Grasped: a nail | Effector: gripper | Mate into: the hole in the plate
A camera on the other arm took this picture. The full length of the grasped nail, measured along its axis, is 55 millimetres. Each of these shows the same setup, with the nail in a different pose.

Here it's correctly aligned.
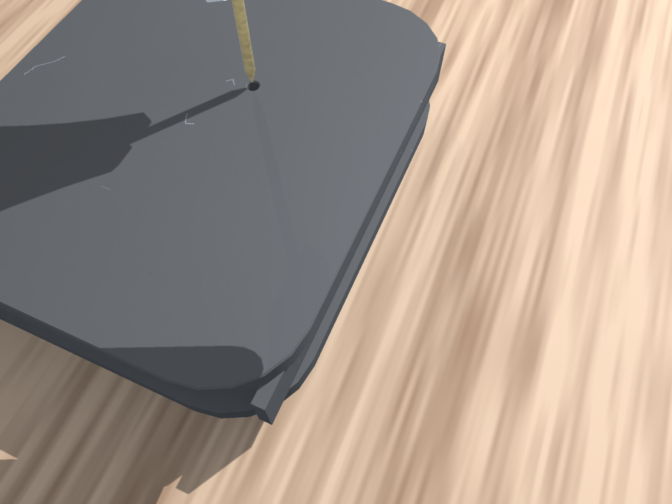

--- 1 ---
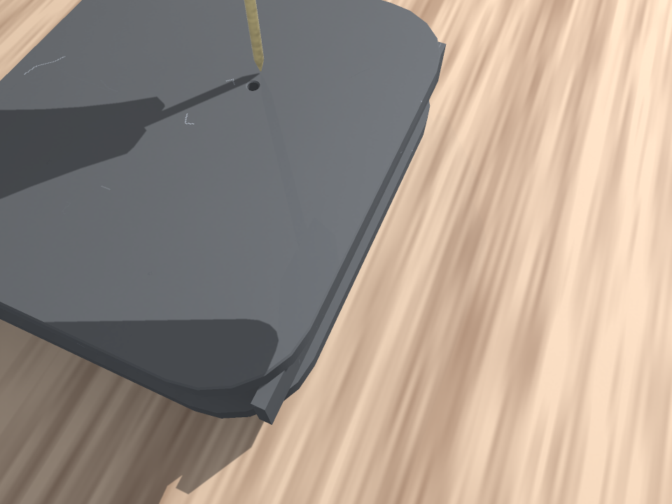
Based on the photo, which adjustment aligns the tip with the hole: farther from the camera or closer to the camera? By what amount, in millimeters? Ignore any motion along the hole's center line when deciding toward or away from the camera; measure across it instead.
4 mm closer

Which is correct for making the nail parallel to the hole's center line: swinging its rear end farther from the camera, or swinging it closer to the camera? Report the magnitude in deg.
0.2° closer
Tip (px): (260, 71)
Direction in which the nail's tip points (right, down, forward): [0.00, 0.48, 0.87]

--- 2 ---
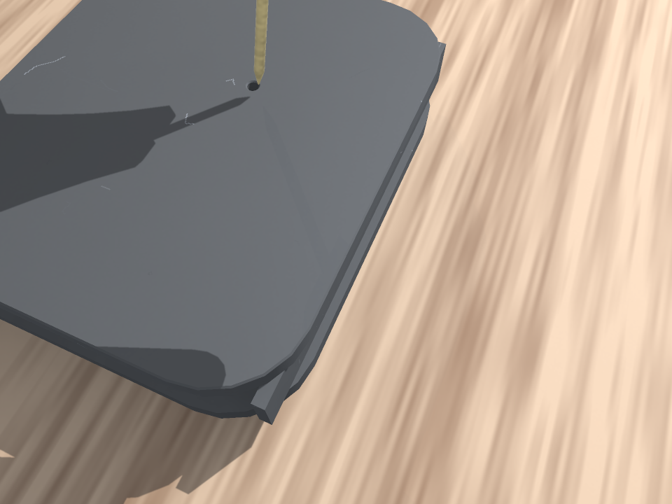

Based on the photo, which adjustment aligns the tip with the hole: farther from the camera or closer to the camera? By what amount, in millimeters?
3 mm farther

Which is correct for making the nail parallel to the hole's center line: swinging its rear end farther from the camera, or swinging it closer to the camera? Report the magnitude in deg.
6.7° closer
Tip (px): (258, 84)
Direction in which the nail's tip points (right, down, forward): [-0.15, 0.60, 0.79]

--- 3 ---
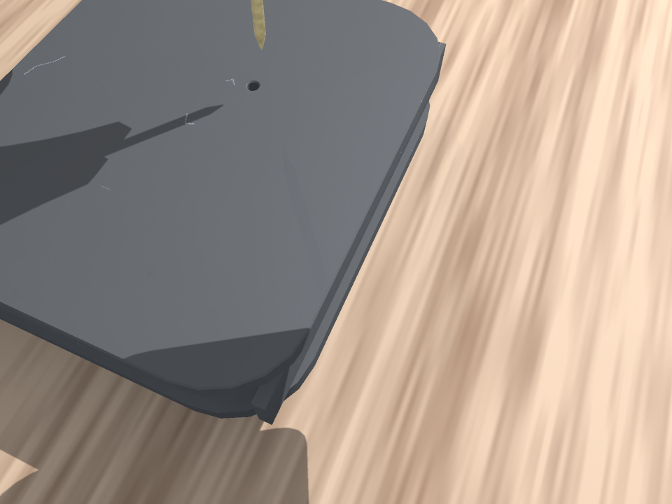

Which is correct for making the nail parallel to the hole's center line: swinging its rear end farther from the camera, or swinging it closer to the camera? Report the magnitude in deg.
4.6° closer
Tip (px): (261, 49)
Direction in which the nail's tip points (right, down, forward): [-0.03, 0.56, 0.83]

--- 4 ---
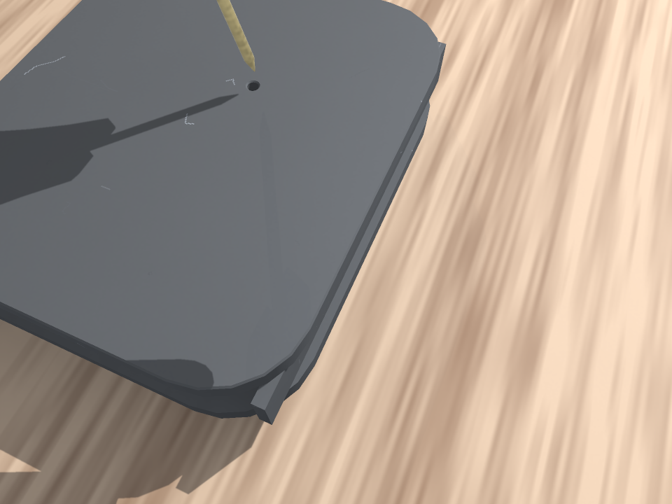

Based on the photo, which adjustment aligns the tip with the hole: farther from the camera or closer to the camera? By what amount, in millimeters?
0 mm

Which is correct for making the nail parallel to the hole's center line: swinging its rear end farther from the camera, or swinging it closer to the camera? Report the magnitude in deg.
3.3° closer
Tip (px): (254, 71)
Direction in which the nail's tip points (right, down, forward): [0.21, 0.48, 0.85]

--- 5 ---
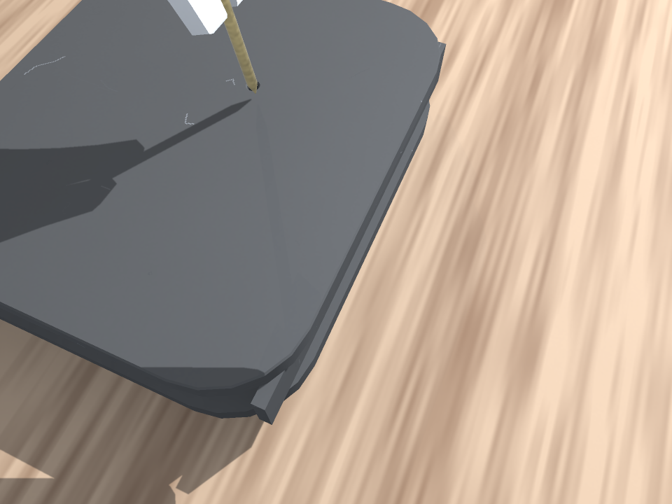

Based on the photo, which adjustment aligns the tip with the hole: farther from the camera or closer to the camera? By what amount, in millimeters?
4 mm farther

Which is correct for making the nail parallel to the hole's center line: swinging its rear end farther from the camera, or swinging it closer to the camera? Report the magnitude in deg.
8.5° farther
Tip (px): (255, 93)
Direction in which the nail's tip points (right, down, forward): [0.07, 0.33, 0.94]

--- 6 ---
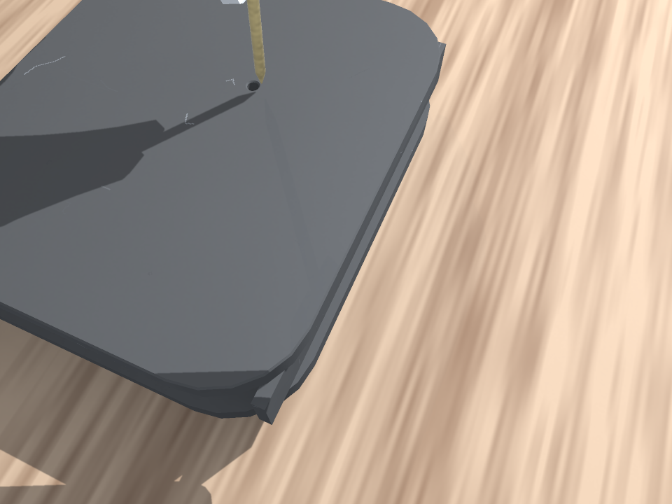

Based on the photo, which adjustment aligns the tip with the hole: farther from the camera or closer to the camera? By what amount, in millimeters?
2 mm farther

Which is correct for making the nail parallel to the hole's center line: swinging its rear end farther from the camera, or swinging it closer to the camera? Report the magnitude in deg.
1.6° farther
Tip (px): (261, 83)
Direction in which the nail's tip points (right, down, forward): [-0.04, 0.46, 0.89]

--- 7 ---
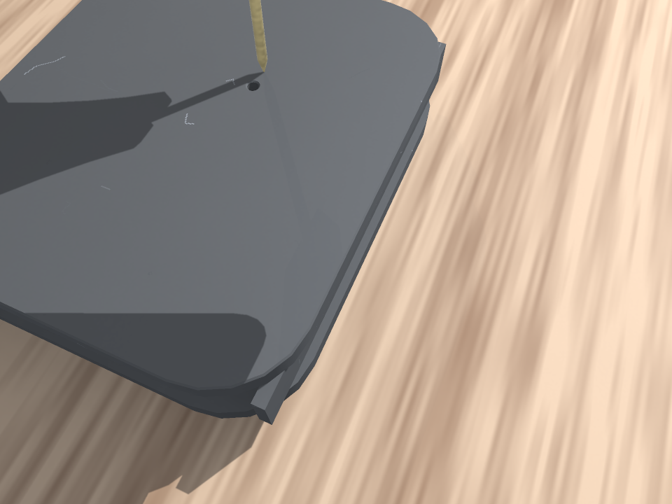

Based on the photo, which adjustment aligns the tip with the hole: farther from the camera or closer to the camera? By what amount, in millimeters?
4 mm closer

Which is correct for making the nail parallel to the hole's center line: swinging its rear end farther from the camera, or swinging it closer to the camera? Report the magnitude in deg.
2.0° closer
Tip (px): (264, 71)
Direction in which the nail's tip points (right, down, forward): [-0.01, 0.51, 0.86]
